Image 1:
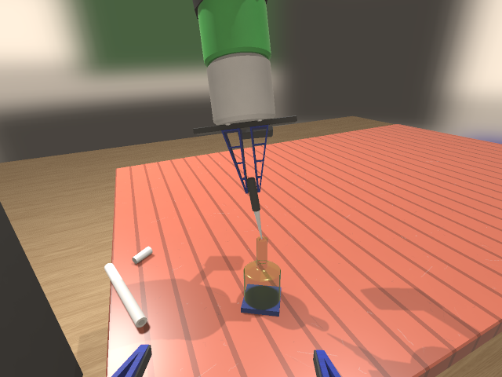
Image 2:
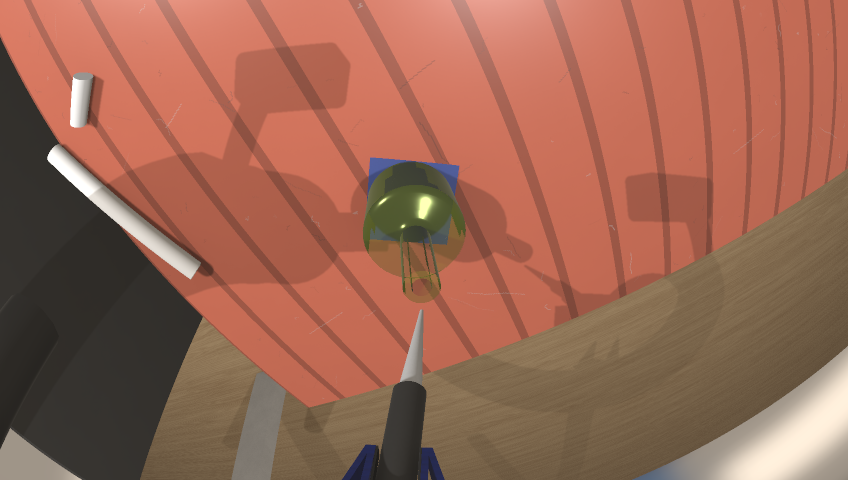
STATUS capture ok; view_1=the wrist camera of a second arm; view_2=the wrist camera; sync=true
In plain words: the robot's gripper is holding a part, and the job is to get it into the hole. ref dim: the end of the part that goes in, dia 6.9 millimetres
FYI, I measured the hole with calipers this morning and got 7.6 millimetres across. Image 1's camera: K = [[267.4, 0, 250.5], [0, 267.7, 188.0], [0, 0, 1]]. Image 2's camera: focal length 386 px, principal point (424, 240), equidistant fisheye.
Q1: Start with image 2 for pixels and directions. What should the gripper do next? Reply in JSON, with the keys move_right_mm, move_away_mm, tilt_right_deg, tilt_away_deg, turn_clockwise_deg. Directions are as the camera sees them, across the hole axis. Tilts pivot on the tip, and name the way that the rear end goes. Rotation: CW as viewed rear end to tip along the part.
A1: {"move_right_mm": 1.1, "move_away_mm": -7.6, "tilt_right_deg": 9, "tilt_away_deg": 0, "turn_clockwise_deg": 0}
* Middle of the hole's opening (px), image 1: (262, 239)
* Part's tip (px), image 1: (261, 239)
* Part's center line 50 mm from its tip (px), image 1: (254, 200)
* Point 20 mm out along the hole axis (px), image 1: (262, 224)
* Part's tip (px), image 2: (421, 310)
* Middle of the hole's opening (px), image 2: (421, 287)
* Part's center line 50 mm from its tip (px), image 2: (404, 423)
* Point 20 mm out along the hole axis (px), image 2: (426, 321)
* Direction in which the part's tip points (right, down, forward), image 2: [0.08, -0.45, 0.89]
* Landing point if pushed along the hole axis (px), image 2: (421, 304)
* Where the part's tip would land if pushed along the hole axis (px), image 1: (261, 241)
